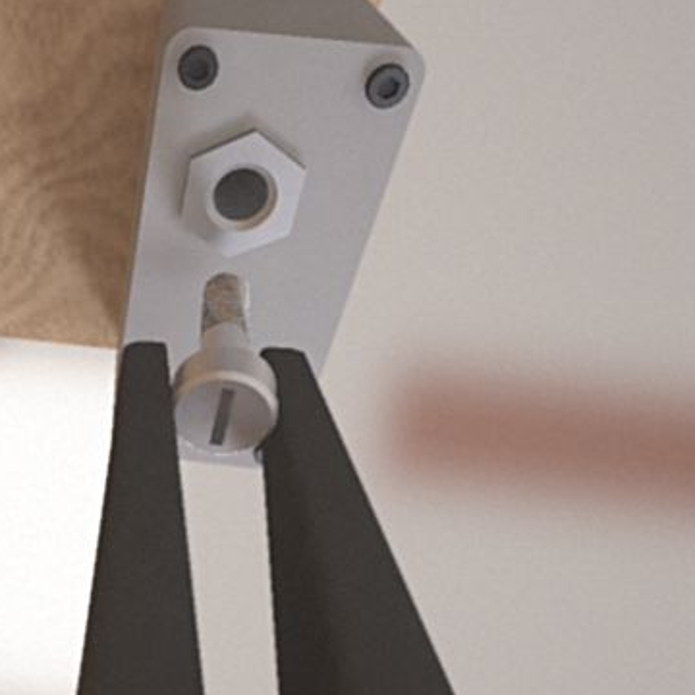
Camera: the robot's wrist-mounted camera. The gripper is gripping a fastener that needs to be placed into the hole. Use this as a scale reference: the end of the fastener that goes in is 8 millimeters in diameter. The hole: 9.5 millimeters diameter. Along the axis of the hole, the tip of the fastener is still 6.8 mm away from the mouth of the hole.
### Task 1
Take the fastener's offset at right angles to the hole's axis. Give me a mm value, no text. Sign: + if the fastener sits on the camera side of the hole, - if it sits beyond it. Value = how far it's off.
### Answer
-13

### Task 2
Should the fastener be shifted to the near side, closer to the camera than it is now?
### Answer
Yes

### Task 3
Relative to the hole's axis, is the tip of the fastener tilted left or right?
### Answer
Right

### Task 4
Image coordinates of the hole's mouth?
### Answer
(241, 198)

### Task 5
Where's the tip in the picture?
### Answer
(225, 291)

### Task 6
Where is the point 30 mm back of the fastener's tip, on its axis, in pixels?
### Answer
(223, 391)

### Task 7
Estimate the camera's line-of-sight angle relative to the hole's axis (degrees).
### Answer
23°

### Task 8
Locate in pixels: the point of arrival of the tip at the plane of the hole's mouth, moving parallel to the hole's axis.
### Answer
(223, 272)
